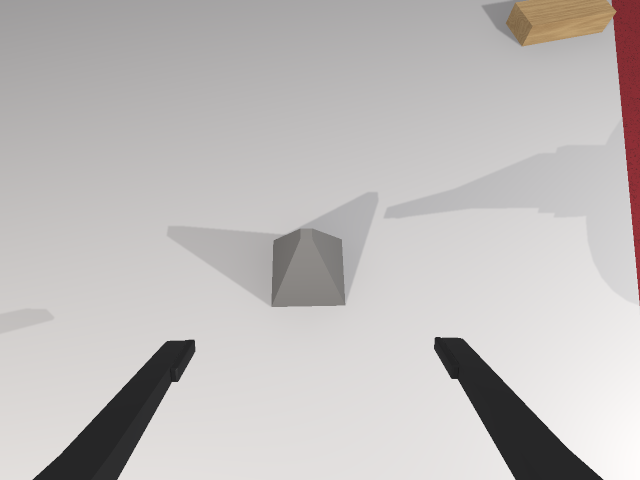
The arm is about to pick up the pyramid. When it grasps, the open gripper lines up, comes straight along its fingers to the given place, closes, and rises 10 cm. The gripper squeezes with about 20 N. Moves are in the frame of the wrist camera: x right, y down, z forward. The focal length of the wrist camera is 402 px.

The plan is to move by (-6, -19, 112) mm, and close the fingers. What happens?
It's held firmly, and lifts cleanly.
